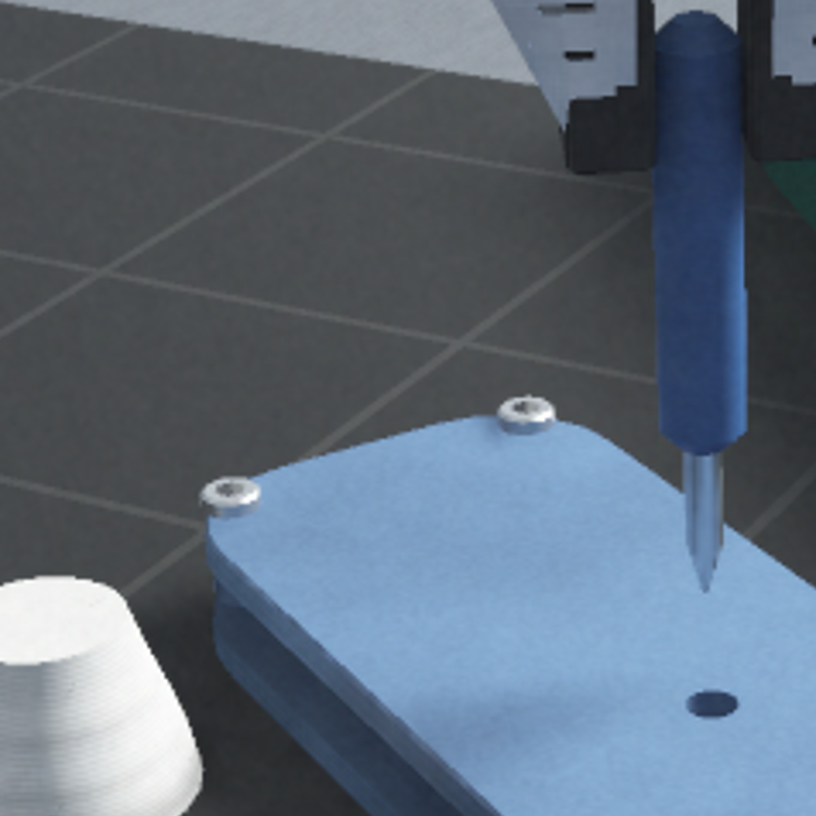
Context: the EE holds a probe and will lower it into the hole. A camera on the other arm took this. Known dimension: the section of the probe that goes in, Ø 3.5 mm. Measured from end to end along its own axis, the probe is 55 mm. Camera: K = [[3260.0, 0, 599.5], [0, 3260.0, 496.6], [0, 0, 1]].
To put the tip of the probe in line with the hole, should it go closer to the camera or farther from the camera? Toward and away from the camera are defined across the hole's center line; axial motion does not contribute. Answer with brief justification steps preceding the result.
Tip at (705,592), hole at (712,704)
Gap along the axis ≈ 8.6 mm
Pushed straight in, it lands at (707,674)
Its miss has a component of 30.3 px farther from the camera
Scale that way ≈ 5.53 px/mm
Offset = 30.3 / 5.53 = 5.5 mm
So: closer

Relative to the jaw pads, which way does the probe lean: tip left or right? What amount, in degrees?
0°
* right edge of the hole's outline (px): (739,704)
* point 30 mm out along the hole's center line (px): (706,406)
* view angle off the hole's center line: 59°
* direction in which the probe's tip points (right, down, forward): [0.03, 0.89, 0.45]
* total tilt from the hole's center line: 0°
